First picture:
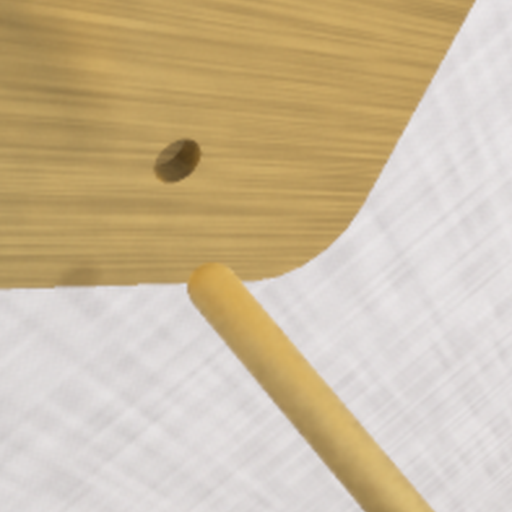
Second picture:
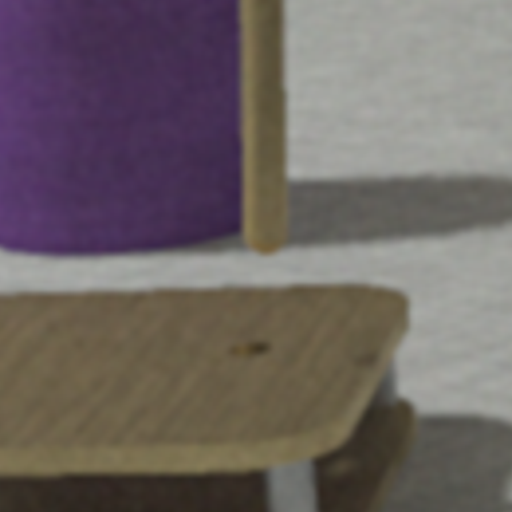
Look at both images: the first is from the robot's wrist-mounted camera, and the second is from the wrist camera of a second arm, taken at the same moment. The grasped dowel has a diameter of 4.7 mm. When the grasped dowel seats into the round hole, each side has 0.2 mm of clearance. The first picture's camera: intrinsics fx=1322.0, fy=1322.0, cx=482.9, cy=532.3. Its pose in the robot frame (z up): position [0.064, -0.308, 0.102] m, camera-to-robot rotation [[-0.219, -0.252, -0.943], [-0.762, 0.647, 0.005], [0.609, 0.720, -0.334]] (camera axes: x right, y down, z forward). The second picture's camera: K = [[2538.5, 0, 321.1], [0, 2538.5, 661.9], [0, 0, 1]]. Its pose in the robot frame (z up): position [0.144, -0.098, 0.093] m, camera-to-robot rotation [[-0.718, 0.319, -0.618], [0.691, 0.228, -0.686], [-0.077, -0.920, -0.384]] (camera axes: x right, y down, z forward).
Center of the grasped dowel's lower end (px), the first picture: (198, 271)
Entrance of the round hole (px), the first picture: (177, 161)
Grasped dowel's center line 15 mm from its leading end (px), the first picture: (295, 387)
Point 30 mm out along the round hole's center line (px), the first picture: (358, 374)
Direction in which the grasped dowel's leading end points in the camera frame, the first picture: [-0.63, -0.74, 0.24]
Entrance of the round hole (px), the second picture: (251, 349)
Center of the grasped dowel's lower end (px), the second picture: (266, 255)
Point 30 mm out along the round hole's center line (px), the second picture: (226, 81)
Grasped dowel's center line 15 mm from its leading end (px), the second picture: (264, 116)
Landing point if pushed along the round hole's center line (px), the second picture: (275, 357)
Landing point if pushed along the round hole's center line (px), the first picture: (133, 191)
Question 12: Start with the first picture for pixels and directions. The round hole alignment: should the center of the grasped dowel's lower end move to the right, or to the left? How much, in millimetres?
5 mm right
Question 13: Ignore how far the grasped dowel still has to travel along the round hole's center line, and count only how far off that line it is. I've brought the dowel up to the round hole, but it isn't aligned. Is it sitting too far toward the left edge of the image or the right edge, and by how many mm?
The left edge, 5 mm
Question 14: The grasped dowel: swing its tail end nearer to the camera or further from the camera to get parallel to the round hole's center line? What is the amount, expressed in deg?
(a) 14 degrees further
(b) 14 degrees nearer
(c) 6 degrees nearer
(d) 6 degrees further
c
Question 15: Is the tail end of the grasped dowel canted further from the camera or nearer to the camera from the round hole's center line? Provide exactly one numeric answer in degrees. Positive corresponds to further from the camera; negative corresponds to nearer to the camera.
6
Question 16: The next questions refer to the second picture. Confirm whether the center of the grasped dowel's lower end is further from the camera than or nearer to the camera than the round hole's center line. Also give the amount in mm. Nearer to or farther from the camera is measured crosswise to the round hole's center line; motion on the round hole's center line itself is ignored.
4 mm nearer
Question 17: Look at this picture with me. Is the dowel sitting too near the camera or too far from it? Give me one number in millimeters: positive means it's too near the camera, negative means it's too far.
+4 mm
